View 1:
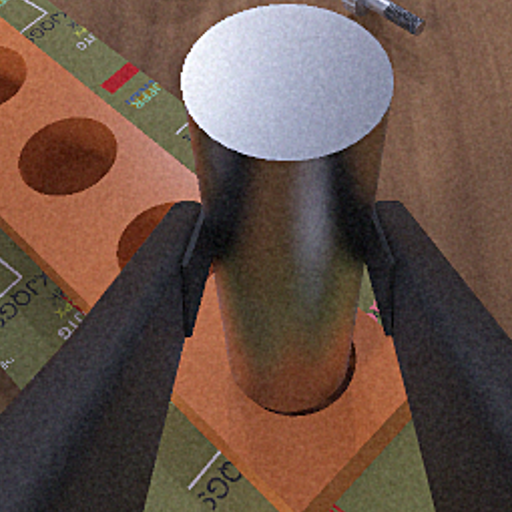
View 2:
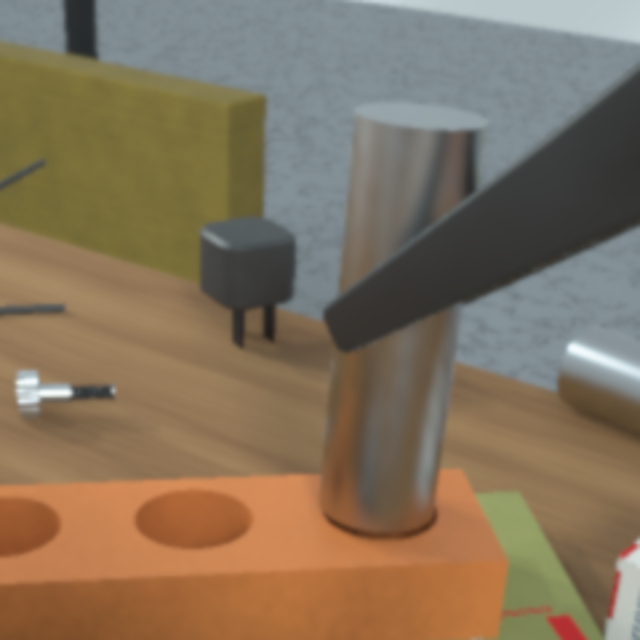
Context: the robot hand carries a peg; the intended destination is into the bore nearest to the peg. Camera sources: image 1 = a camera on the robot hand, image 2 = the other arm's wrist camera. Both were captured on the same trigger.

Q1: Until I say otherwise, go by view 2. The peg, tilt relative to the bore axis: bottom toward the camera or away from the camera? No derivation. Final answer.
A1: toward

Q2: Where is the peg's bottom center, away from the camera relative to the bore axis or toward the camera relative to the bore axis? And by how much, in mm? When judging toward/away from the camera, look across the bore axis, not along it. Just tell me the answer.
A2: toward, 1 mm

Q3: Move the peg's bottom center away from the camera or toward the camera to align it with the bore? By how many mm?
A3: away, 1 mm

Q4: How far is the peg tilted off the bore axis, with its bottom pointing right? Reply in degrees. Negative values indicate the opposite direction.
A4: -2

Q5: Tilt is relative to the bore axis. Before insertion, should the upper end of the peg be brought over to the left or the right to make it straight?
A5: left

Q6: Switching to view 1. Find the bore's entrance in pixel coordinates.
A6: [295, 357]

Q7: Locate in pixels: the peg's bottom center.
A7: [288, 353]

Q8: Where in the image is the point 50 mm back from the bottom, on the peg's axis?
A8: [288, 234]

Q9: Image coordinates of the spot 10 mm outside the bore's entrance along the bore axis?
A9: [292, 338]

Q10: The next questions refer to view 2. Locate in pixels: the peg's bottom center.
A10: [376, 505]

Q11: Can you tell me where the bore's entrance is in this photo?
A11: [379, 510]

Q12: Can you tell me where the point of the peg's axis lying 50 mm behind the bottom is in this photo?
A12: [400, 297]

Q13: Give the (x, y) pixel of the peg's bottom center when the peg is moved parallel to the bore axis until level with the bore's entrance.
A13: [375, 512]

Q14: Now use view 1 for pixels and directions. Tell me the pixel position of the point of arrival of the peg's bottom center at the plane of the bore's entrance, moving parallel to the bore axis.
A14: [289, 356]

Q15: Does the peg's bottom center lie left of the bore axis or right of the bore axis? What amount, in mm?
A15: left, 1 mm
